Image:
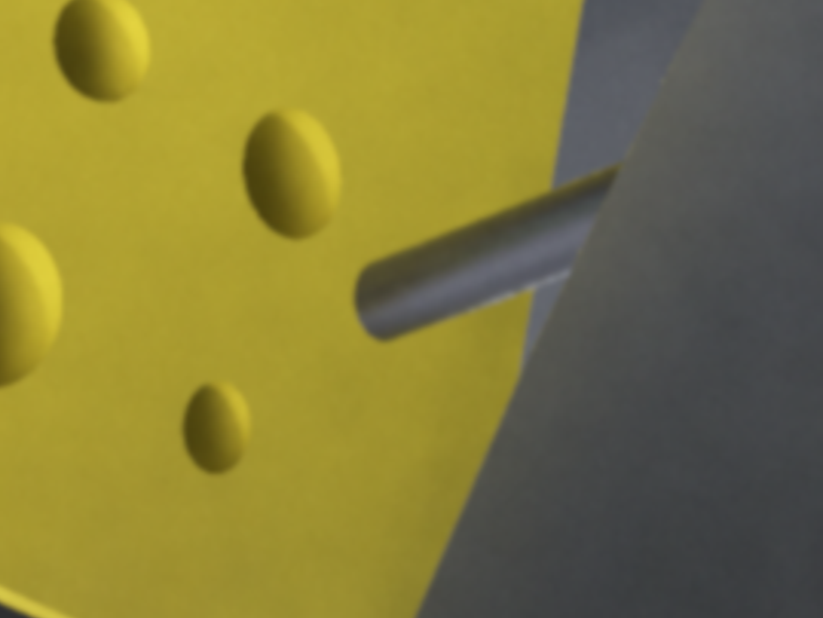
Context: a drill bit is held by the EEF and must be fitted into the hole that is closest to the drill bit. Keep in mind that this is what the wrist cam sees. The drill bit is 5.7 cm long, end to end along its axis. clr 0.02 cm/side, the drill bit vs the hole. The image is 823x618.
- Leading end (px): [376, 302]
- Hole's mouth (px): [216, 427]
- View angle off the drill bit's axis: 47.3°
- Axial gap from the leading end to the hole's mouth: 10.6 mm
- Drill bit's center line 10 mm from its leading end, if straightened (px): [519, 247]
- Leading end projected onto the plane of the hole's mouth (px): [236, 357]
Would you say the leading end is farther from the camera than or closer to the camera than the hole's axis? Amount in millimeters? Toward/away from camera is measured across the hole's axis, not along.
2.2 mm farther
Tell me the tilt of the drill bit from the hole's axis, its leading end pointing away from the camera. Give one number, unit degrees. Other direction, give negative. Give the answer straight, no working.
0.0
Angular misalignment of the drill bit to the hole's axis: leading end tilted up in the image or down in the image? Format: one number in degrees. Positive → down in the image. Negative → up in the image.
0.0
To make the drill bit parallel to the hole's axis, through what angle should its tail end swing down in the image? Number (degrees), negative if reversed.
0.0
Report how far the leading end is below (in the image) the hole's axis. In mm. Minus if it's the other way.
-3.0
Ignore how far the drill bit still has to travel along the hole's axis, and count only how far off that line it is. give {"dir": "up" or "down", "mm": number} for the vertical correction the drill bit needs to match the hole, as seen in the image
{"dir": "down", "mm": 3.0}
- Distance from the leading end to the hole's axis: 3.8 mm
